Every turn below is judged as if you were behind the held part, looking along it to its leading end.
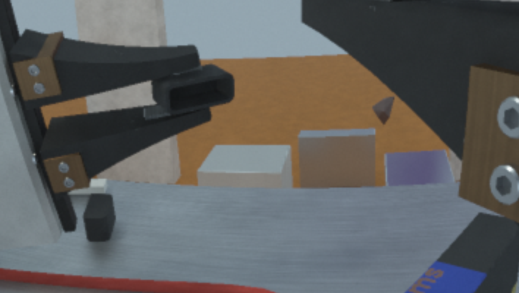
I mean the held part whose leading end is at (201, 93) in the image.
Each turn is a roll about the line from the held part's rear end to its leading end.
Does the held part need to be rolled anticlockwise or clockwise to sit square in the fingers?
Clockwise
